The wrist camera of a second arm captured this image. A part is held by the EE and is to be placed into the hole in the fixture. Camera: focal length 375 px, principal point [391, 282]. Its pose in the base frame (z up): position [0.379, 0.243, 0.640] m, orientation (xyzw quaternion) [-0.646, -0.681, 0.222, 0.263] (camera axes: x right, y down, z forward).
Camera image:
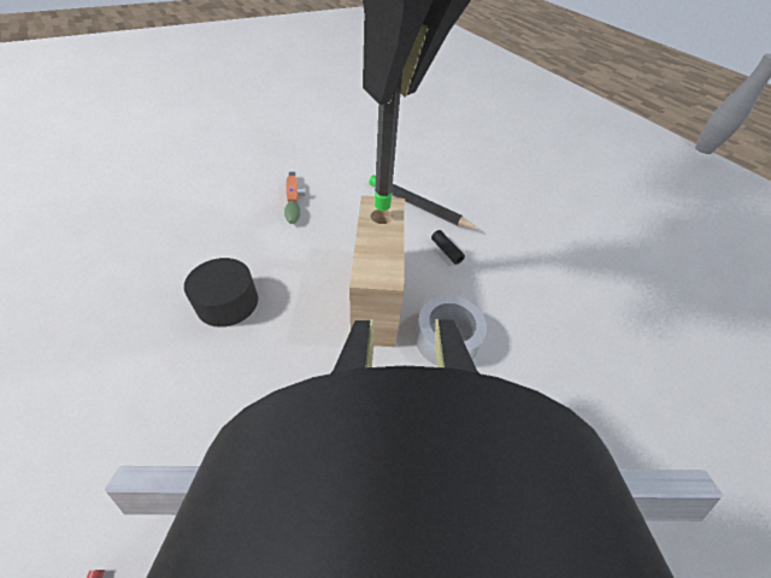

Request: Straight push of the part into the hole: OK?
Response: Yes. It's lined up and straight, so slide it straight in.
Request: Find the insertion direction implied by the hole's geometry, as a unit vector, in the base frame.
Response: [0.00, 0.00, -1.00]
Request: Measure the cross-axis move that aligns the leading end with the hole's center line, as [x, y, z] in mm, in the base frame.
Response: [0.0, 0.0, 0.0]
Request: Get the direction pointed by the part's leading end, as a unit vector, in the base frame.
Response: [0.00, 0.00, -1.00]
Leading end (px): [382, 206]
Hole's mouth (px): [381, 216]
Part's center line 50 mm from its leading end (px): [388, 112]
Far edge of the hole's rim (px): [382, 209]
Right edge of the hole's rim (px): [393, 217]
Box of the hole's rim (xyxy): [370, 209, 393, 224]
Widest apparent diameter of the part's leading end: 13 px
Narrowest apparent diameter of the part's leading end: 8 px
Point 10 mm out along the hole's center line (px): [382, 201]
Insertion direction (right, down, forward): [-0.07, 0.64, 0.76]
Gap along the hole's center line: 6.5 mm
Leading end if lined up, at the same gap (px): [382, 206]
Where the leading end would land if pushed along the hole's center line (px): [381, 216]
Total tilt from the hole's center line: 0 degrees
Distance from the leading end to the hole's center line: 0.0 mm
